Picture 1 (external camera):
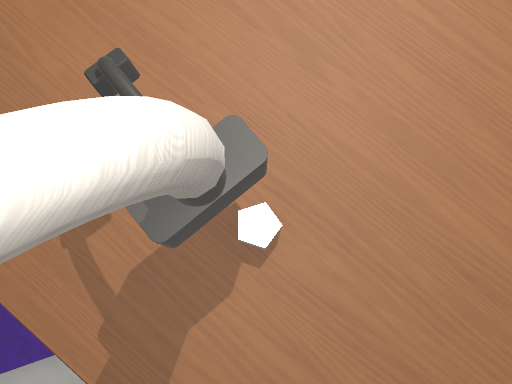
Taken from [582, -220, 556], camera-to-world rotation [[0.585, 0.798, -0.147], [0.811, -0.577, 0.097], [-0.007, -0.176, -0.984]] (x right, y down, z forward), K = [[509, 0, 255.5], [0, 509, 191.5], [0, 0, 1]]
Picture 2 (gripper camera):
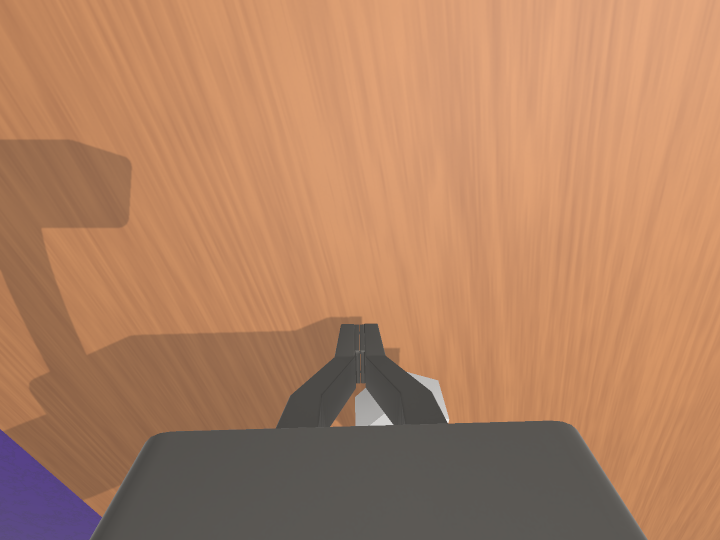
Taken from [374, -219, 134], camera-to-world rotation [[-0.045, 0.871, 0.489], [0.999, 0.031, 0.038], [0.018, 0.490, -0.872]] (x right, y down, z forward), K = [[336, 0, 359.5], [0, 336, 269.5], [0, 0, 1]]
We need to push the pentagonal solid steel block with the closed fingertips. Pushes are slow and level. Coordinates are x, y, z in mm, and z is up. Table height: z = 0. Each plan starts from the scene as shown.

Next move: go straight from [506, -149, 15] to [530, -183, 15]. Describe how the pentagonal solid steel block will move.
It slides along with almost no turn.

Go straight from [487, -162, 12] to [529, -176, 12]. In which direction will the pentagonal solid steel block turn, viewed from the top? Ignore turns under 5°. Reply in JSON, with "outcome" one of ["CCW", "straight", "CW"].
{"outcome": "CW"}
